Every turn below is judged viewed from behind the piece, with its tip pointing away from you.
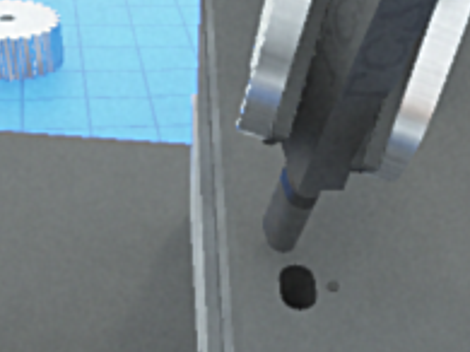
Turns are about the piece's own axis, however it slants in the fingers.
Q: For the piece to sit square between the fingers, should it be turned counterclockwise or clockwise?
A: clockwise

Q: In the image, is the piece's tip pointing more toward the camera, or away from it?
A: away

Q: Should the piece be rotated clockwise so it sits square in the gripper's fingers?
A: yes
